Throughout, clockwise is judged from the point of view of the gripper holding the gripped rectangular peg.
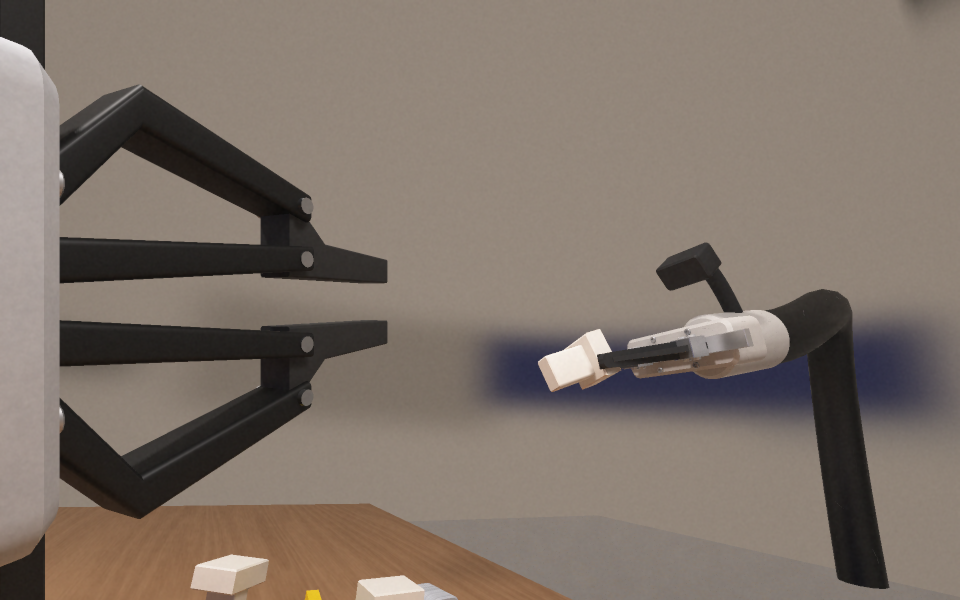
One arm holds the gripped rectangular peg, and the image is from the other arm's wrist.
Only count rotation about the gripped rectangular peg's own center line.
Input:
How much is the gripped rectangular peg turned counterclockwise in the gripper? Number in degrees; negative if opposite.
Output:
-14
